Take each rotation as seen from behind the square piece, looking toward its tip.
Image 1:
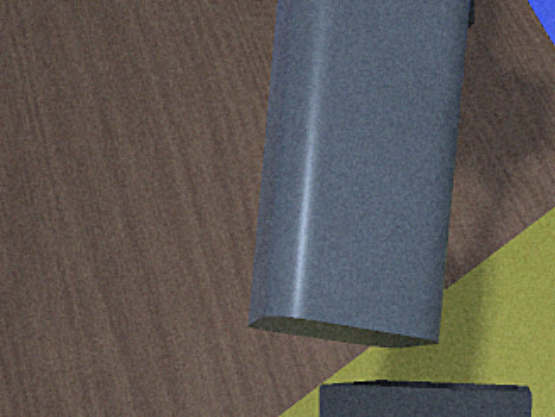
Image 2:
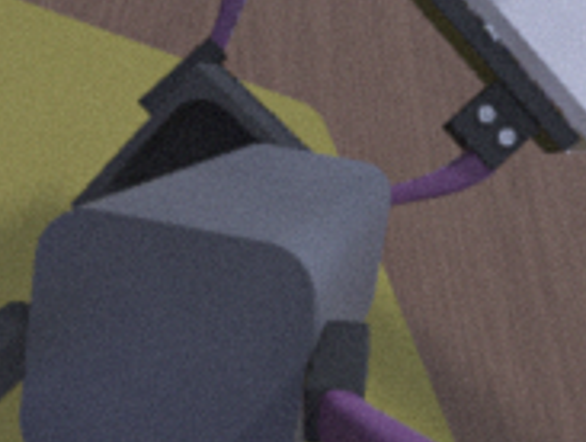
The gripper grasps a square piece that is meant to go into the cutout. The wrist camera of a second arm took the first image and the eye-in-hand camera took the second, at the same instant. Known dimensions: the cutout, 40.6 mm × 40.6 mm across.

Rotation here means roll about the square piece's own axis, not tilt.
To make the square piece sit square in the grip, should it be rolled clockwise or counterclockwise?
counterclockwise
